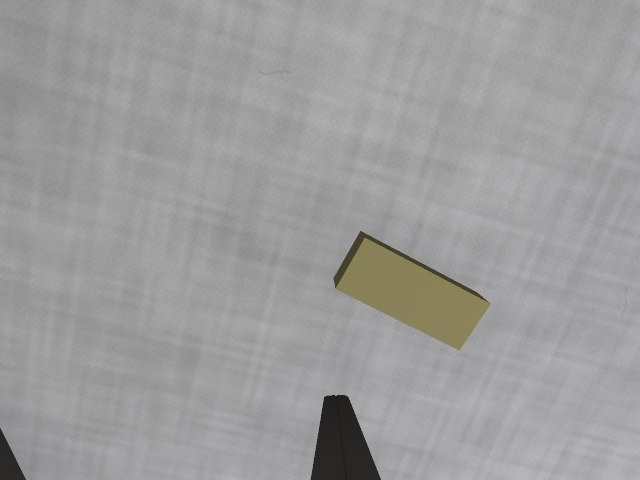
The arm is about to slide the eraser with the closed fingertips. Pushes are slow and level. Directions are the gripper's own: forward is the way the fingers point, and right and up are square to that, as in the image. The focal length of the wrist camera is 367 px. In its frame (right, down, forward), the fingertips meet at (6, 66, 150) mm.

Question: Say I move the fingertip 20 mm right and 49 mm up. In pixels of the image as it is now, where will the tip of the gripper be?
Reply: (391, 287)

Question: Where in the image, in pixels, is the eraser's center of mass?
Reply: (409, 290)

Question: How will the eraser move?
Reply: It slides, and turns clockwise by about 20° (seen from above).

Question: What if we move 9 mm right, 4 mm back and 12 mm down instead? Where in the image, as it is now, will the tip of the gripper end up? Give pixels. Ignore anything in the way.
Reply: (358, 433)
